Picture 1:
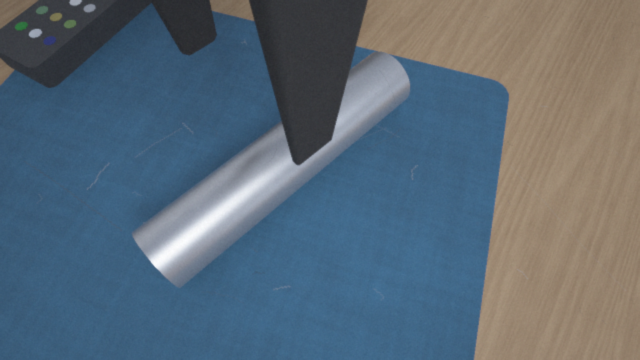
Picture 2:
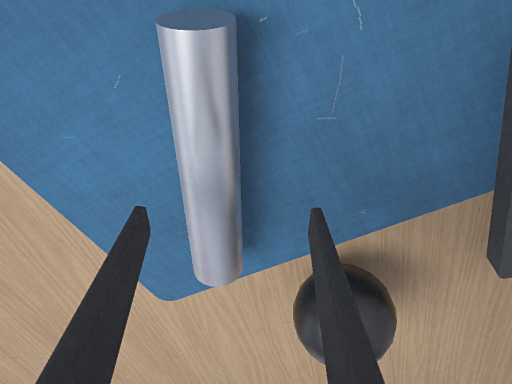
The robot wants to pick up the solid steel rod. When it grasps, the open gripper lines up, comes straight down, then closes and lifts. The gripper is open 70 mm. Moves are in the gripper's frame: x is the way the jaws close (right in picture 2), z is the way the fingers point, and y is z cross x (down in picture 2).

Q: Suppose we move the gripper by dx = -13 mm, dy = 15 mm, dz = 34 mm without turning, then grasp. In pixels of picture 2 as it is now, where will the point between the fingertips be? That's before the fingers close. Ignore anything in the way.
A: [208, 195]

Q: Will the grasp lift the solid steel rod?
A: No.

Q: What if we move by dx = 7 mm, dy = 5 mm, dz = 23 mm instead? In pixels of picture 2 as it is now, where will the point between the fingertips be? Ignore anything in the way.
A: [246, 194]

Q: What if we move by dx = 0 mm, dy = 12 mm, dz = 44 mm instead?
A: [234, 181]
